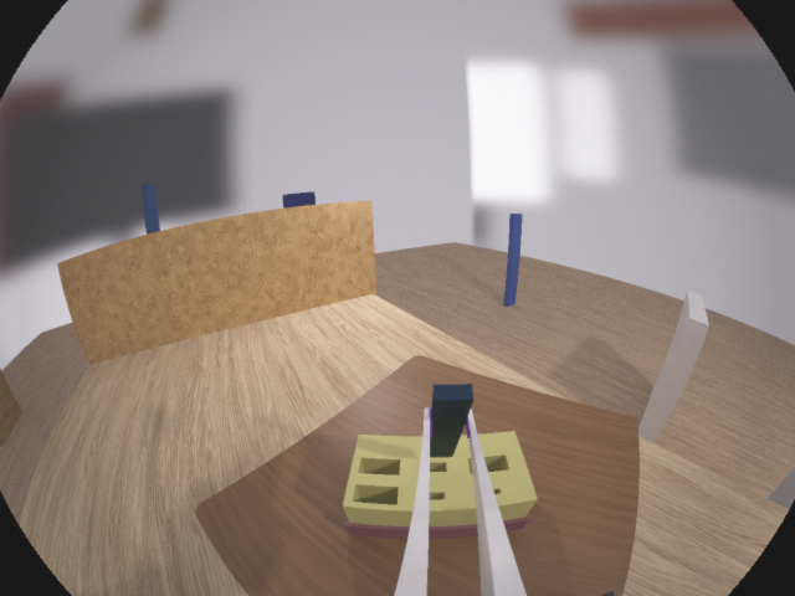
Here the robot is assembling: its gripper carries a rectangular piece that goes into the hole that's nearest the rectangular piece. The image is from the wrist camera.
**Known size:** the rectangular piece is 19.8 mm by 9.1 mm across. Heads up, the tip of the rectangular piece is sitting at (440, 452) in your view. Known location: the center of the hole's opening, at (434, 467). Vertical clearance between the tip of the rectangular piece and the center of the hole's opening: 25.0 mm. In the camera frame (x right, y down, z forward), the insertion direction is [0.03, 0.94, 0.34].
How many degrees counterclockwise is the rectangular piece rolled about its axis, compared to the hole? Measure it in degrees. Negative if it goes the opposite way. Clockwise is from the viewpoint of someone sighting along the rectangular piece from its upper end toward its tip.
-2

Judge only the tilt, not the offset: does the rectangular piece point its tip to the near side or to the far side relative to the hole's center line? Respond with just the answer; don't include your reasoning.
Far side
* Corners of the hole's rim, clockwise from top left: (422, 462), (446, 462), (447, 471), (422, 472)
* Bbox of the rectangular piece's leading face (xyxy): [428, 446, 452, 457]
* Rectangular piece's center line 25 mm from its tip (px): (442, 443)
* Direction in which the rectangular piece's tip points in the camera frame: [0.06, 0.75, 0.66]
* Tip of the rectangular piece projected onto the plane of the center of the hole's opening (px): (438, 468)
